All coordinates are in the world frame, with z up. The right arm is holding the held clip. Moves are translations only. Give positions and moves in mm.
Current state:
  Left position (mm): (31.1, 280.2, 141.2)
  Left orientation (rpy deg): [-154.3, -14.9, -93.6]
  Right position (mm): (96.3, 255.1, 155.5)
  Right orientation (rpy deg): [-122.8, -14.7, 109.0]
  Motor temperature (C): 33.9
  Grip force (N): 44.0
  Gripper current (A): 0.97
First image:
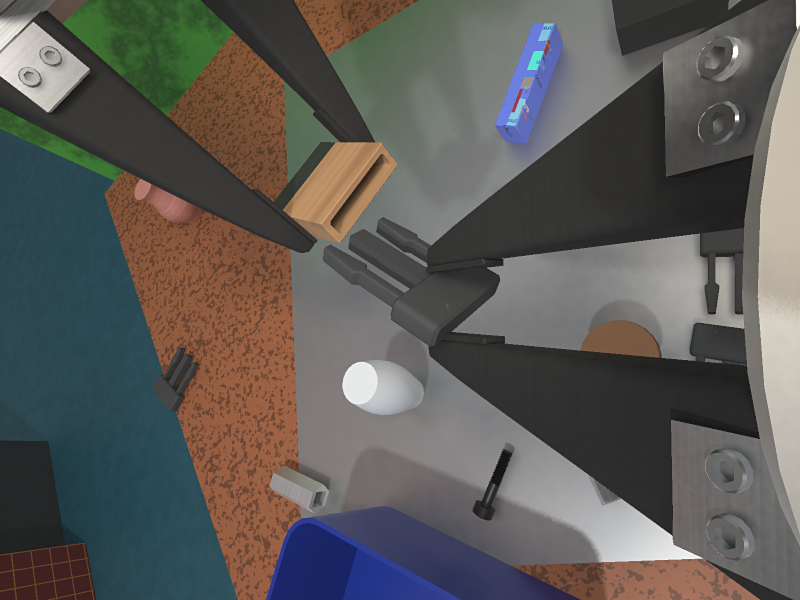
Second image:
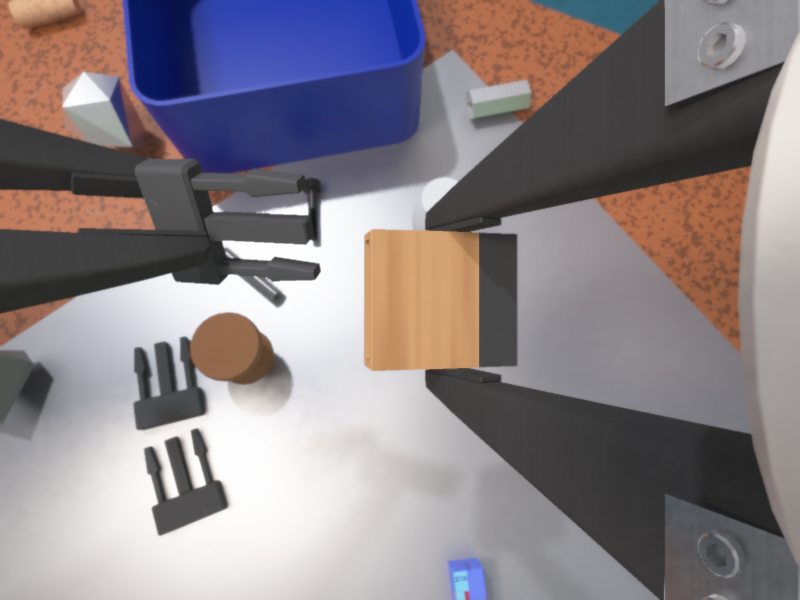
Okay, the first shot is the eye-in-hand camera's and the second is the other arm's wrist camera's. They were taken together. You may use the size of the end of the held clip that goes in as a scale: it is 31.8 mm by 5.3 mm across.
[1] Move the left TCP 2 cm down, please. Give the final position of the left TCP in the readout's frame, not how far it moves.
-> (31.1, 280.2, 121.2)
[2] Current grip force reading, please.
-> 44.0 N
